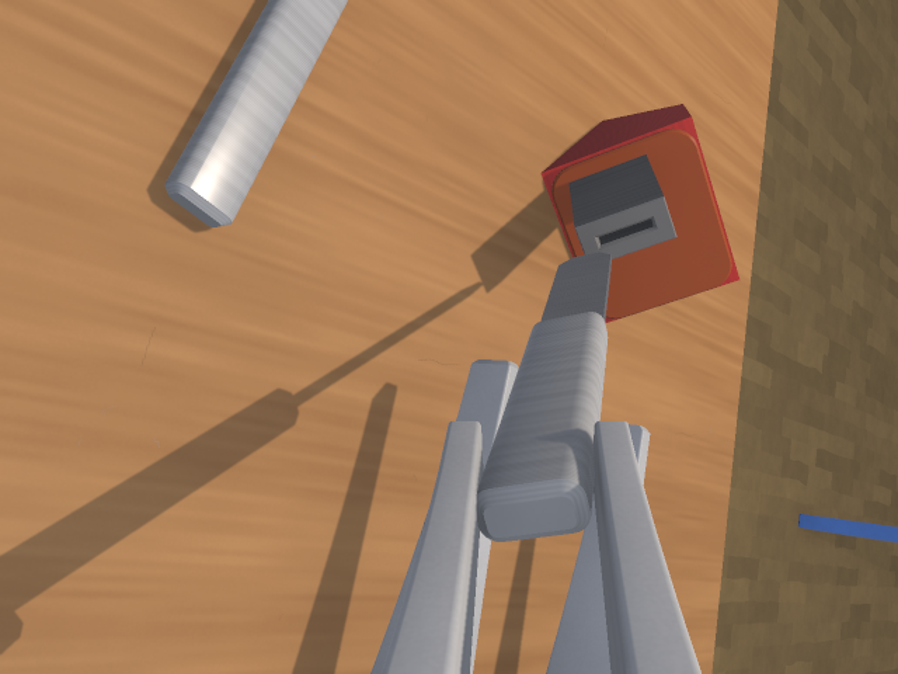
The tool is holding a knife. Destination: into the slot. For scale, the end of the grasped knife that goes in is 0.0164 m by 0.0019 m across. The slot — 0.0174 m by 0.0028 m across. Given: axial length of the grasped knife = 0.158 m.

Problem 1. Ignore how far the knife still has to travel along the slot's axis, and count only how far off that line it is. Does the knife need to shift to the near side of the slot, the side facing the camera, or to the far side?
near
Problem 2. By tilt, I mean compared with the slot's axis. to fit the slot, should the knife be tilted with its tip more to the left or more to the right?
left
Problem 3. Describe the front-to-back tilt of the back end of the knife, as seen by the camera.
Leaning toward the camera
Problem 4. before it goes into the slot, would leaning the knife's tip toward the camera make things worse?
no
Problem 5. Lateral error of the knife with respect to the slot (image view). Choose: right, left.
Left
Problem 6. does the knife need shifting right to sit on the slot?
yes
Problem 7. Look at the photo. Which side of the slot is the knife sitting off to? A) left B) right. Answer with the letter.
A
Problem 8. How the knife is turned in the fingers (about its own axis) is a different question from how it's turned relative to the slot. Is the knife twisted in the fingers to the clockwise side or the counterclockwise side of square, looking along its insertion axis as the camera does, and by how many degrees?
the counterclockwise side, 13 degrees
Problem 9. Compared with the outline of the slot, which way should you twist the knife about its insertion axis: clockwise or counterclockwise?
Twist it counterclockwise.
